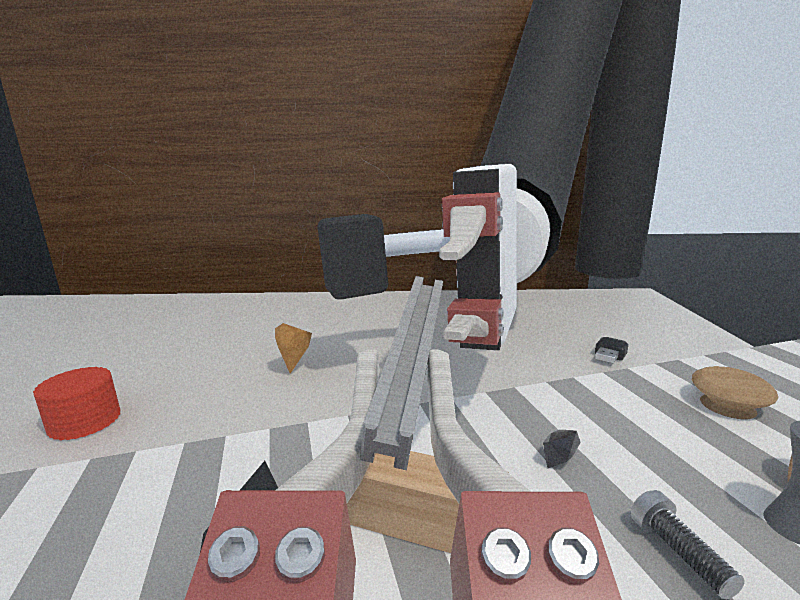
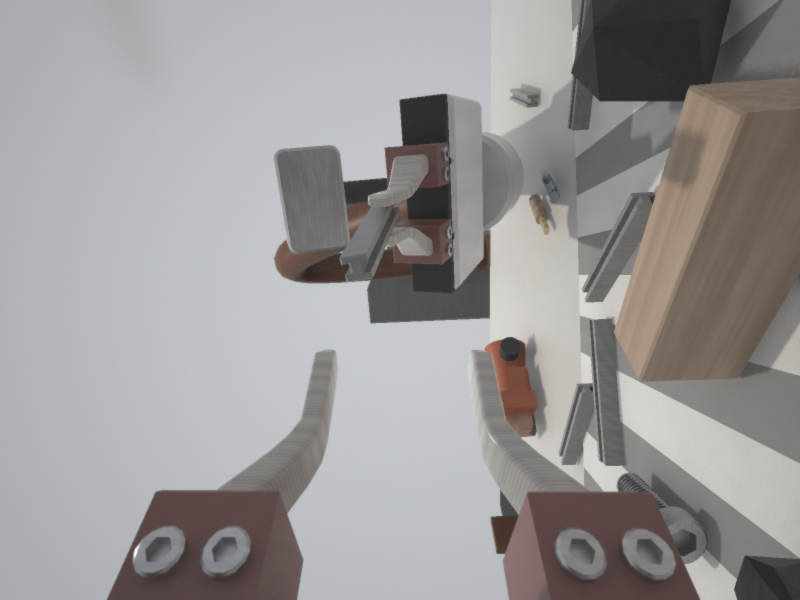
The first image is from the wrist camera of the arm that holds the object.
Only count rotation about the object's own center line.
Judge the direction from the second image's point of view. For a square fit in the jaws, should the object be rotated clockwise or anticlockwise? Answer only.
clockwise
